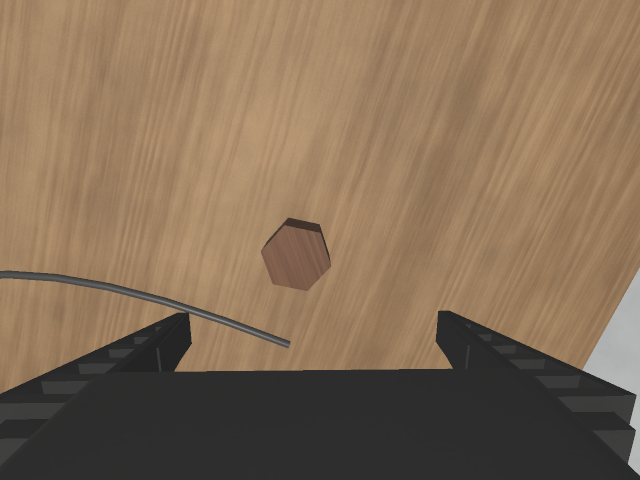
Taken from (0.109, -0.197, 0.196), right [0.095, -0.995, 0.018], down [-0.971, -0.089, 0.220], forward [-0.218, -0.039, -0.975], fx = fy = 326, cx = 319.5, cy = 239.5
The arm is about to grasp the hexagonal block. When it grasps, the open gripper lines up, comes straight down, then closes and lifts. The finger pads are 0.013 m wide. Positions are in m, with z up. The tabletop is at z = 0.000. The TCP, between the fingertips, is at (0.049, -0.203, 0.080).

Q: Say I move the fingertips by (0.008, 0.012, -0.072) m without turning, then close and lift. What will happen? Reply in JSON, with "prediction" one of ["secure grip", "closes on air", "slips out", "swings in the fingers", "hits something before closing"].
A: {"prediction": "secure grip"}

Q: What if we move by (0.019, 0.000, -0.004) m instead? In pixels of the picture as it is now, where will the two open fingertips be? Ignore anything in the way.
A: (194, 276) and (441, 275)

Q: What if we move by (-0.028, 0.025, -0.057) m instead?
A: (182, 321) and (349, 319)

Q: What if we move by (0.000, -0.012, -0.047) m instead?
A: (247, 287) and (427, 285)

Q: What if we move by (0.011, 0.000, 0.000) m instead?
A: (190, 302) and (441, 300)
